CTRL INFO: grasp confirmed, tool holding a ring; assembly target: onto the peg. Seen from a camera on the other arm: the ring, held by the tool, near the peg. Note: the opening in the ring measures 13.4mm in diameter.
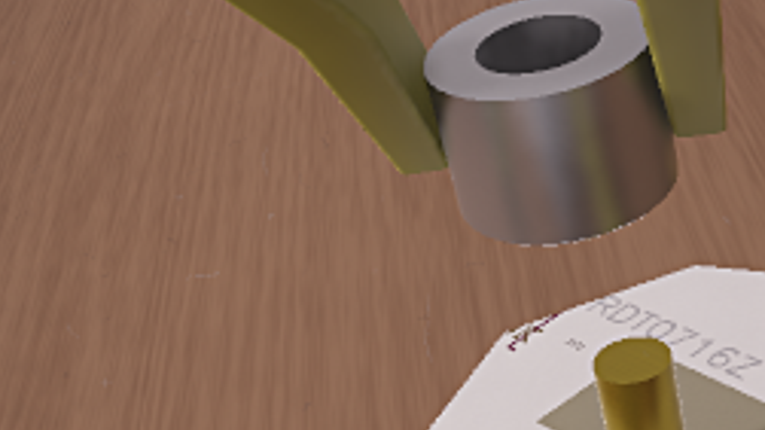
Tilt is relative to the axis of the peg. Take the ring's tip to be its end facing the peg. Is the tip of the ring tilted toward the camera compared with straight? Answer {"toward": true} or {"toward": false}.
{"toward": false}
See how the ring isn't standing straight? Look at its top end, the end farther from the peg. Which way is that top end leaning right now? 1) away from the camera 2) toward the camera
2
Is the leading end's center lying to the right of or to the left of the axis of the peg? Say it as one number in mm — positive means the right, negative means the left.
-3.1
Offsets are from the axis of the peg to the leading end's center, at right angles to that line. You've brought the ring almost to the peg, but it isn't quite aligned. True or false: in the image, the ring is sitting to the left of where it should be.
True
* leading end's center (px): x=568, y=184
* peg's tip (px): x=632, y=359
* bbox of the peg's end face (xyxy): [592, 336, 671, 383]
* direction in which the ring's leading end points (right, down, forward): [0.19, 0.76, 0.62]
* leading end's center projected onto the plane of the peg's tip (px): x=605, y=361
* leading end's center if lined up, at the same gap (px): x=597, y=181
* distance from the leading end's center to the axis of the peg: 3.2 mm
